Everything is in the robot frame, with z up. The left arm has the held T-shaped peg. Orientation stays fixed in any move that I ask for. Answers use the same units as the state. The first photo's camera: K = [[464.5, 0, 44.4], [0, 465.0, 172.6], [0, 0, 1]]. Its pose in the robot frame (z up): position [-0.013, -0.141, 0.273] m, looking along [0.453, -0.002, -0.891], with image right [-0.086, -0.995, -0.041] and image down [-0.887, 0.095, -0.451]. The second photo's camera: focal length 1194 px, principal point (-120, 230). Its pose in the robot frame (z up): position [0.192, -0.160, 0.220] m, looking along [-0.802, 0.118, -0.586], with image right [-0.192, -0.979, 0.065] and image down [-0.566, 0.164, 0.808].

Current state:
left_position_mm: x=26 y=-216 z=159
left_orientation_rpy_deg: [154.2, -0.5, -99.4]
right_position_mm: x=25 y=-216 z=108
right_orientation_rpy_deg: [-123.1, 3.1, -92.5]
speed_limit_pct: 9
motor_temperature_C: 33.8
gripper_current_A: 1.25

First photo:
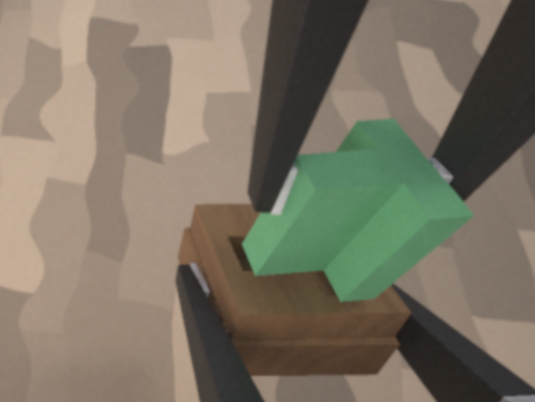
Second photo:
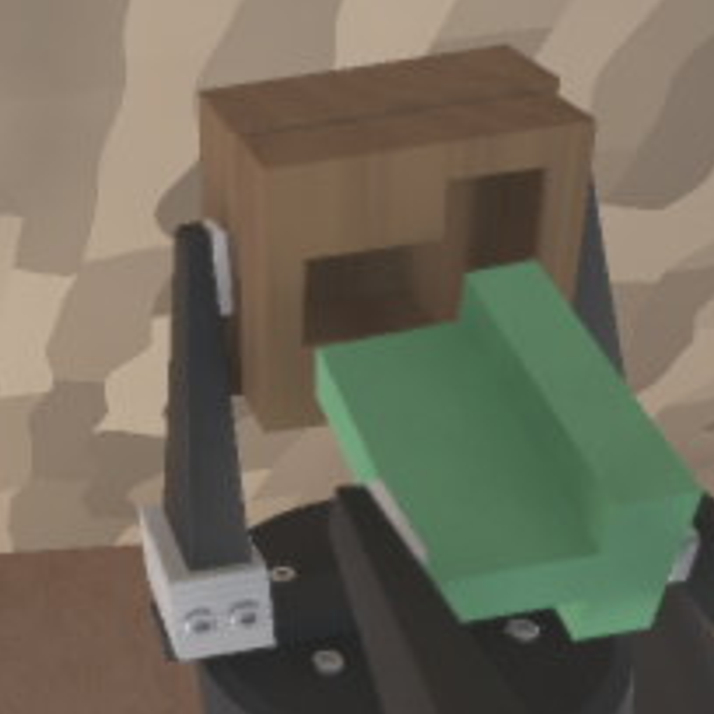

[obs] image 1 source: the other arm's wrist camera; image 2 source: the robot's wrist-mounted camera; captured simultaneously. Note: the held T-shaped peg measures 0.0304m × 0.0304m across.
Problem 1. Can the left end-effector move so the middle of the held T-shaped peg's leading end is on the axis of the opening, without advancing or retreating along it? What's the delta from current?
x=7 y=-3 z=-3

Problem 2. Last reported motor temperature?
33.8 C

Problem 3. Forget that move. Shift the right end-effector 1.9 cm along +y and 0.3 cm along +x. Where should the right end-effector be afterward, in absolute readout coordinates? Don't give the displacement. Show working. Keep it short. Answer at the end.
Now at x=25 y=-216 z=108
Move by x=3 y=19 z=0
x: 25 + 3 = 28
y: -216 + 19 = -197
z: 108 + 0 = 108
Answer: x=28 y=-197 z=108
